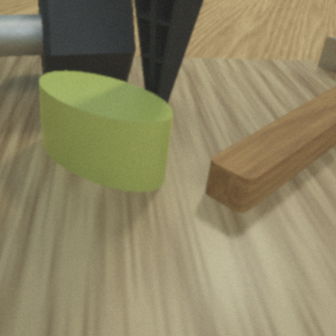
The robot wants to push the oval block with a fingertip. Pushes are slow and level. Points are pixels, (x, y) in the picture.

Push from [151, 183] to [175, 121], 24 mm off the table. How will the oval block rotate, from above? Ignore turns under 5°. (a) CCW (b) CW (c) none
a
